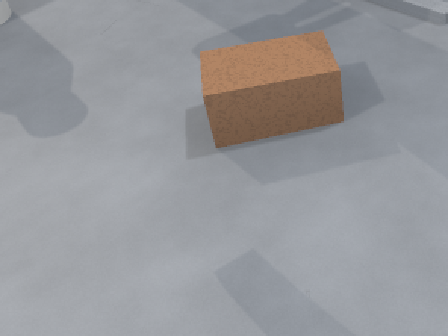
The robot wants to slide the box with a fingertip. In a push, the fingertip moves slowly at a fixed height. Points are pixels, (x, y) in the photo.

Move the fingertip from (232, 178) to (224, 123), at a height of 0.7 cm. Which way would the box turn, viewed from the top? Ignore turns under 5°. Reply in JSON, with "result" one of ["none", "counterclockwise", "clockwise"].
{"result": "clockwise"}
